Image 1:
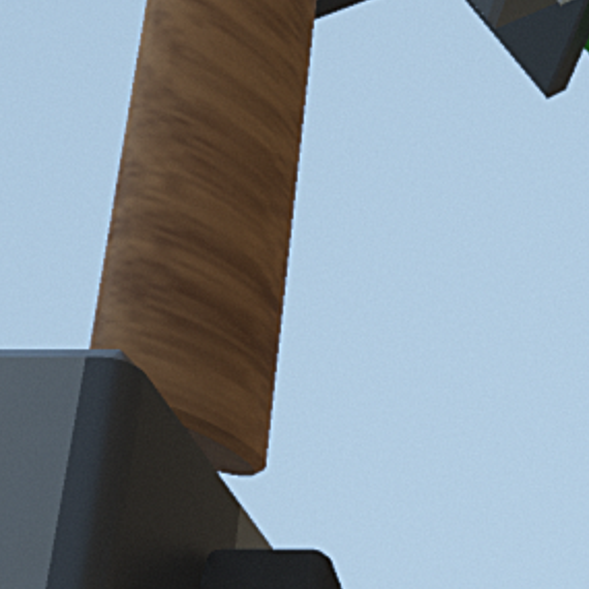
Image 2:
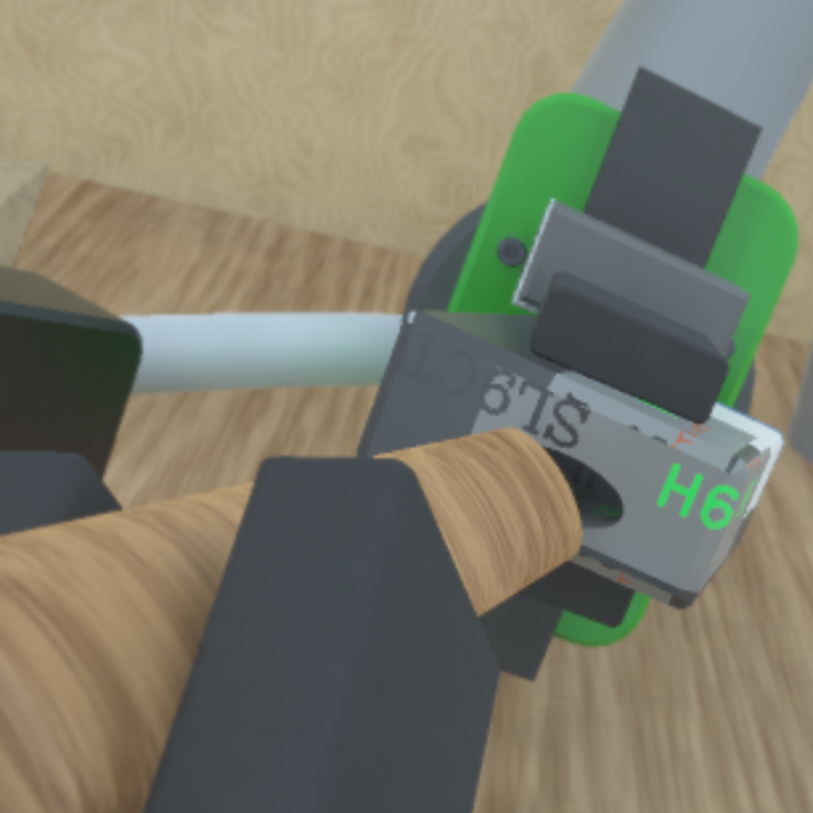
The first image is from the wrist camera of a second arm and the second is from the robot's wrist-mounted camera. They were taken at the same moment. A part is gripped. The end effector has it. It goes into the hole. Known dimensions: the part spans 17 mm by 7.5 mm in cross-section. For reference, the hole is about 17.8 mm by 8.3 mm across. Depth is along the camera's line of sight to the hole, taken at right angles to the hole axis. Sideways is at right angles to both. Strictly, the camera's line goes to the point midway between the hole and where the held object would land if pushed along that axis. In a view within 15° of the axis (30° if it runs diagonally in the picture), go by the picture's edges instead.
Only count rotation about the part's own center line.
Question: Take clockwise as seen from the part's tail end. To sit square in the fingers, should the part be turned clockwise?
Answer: Yes
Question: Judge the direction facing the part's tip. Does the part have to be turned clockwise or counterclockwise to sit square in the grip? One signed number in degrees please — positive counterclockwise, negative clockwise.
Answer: 27.8
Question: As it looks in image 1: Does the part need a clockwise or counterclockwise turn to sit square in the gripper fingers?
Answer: Counterclockwise
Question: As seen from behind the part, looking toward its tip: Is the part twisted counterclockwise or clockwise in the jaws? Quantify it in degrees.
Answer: Counterclockwise, 27.8°
